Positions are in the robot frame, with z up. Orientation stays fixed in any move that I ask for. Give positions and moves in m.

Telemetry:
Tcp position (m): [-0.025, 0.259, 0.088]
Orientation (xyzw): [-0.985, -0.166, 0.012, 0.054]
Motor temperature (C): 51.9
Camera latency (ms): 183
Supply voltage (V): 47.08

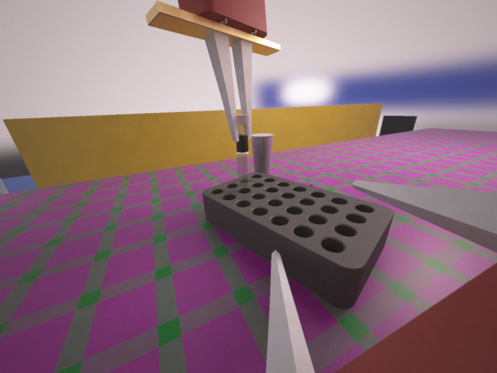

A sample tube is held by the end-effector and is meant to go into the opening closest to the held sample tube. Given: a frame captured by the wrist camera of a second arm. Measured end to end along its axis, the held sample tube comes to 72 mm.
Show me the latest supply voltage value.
47.08 V
